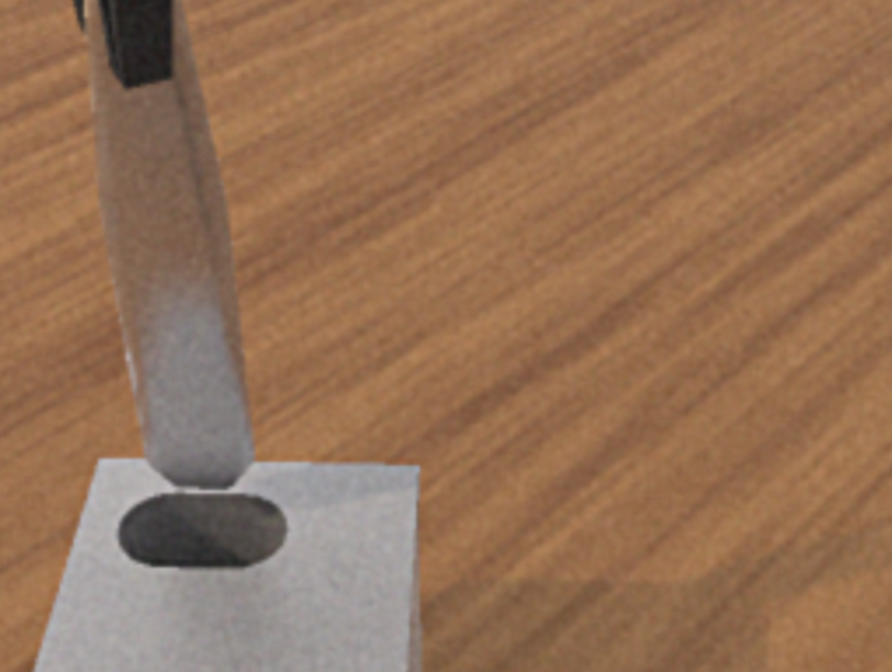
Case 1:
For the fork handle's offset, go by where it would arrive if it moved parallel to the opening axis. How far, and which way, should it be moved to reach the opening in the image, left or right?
1.1 mm left
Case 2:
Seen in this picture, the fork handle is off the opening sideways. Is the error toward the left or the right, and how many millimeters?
Toward the right, 1.1 mm
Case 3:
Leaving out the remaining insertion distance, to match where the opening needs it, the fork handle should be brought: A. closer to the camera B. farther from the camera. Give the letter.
A
